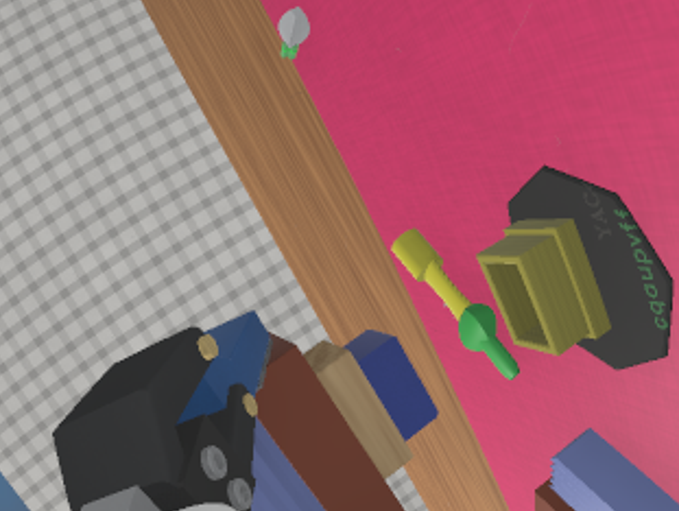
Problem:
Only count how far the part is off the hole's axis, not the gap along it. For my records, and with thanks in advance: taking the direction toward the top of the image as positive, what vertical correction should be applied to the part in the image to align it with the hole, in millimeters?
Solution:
-2 mm

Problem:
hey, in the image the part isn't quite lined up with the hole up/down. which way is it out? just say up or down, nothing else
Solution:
up

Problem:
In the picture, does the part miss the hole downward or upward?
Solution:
It misses upward in the picture.

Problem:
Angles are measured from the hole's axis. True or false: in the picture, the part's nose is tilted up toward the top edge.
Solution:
True

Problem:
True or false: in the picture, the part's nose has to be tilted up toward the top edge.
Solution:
False

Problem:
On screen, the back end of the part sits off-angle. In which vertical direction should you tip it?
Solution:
Up
